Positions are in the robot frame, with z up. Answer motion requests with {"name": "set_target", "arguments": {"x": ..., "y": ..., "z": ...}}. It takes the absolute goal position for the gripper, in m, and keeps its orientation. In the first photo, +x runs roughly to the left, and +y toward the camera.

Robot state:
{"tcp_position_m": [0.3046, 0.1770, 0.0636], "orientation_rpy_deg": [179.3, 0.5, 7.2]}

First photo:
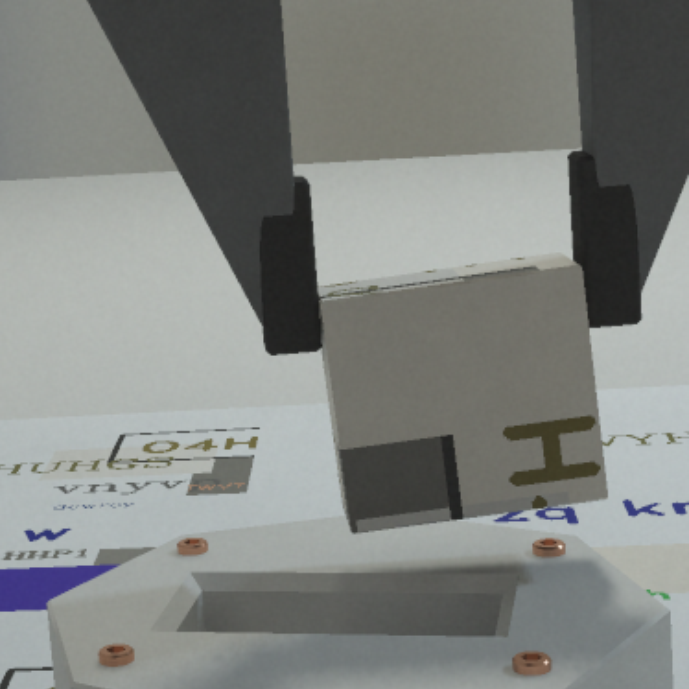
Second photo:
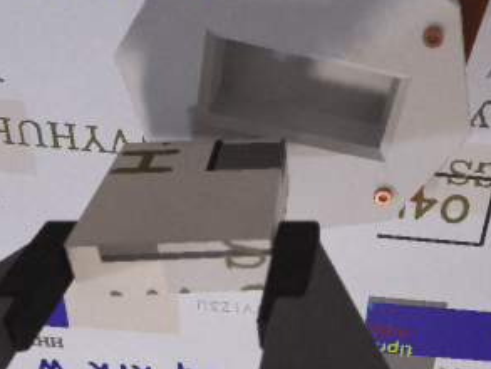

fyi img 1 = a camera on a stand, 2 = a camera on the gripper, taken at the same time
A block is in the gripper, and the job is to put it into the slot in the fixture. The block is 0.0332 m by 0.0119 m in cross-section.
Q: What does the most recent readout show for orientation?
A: [179.3, 0.5, 7.2]
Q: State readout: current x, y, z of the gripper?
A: [0.3046, 0.1770, 0.0636]
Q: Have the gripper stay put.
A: {"name": "set_target", "arguments": {"x": 0.3046, "y": 0.1770, "z": 0.0636}}
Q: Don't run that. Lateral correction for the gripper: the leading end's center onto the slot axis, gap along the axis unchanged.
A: {"name": "set_target", "arguments": {"x": 0.3223, "y": 0.1905, "z": 0.0636}}
